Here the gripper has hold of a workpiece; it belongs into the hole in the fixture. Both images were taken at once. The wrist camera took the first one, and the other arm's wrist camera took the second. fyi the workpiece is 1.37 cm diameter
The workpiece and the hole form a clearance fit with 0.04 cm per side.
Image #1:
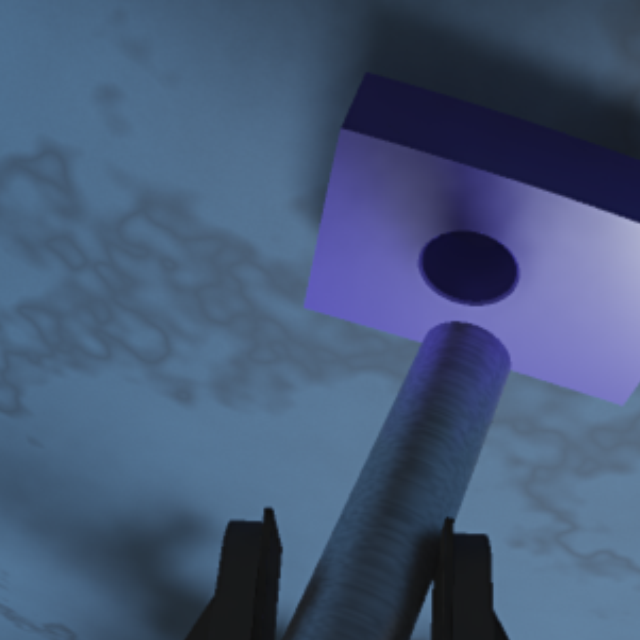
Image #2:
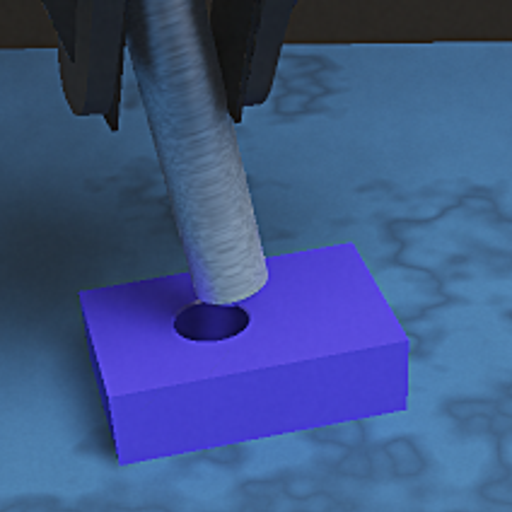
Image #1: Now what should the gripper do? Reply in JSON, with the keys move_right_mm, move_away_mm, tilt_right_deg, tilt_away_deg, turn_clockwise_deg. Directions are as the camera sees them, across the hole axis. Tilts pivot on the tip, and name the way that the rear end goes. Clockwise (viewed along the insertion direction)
{"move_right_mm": -2.5, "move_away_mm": -7.4, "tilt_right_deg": 8, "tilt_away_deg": 4, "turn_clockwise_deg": 0}
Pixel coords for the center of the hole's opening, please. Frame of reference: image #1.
(468, 269)
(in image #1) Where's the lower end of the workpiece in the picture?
(469, 348)
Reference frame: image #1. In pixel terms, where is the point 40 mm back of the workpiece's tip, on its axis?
(378, 565)
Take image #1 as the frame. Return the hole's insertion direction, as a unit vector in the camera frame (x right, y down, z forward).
[0.21, -0.81, 0.55]
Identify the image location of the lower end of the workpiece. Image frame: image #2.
(233, 291)
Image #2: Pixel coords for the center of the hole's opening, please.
(211, 319)
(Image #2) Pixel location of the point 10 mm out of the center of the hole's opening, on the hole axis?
(206, 271)
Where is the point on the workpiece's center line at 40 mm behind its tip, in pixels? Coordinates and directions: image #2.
(178, 72)
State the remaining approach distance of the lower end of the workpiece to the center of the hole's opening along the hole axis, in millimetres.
9.1 mm
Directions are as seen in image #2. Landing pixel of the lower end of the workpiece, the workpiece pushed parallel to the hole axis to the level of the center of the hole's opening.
(237, 335)
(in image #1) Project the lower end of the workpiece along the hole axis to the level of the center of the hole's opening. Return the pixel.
(478, 306)
